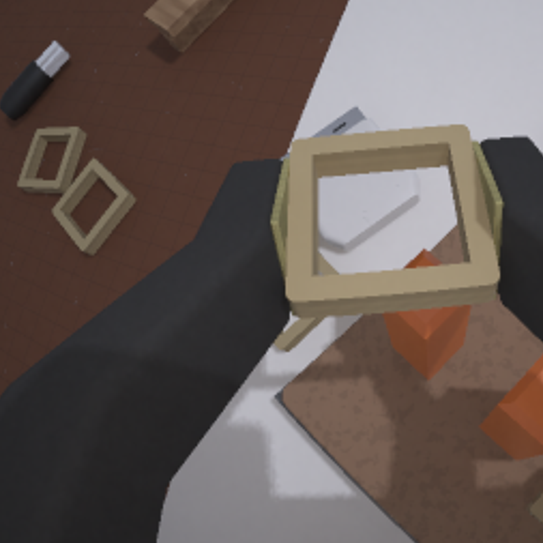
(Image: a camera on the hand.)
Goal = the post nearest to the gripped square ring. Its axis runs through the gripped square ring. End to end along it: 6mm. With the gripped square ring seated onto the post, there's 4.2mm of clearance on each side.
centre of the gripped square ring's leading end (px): (387, 226)
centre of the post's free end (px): (425, 289)
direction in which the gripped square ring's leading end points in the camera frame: [0.08, 0.60, 0.79]
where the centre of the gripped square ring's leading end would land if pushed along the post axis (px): (397, 281)

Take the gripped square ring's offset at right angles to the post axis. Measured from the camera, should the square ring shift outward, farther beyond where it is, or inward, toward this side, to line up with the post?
Inward

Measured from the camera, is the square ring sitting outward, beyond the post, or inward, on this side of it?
Outward

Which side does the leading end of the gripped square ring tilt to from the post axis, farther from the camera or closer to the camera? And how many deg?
closer, 6.3°

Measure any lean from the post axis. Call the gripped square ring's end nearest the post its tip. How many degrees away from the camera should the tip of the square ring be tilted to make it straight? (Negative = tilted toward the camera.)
6.3°
